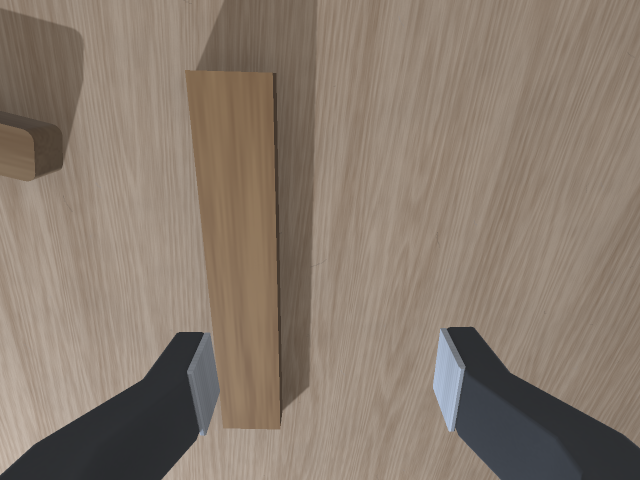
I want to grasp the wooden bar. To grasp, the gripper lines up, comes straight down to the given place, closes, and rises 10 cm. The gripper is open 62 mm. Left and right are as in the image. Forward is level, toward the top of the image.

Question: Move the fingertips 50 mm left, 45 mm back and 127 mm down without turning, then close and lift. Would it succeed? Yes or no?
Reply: Yes

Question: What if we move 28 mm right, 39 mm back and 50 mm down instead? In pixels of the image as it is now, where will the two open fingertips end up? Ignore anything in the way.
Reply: [316, 353] and [455, 350]

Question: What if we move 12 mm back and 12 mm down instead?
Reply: [229, 364] and [420, 361]

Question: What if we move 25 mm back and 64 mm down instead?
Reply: [256, 309] and [389, 306]

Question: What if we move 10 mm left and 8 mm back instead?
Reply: [183, 384] and [396, 380]
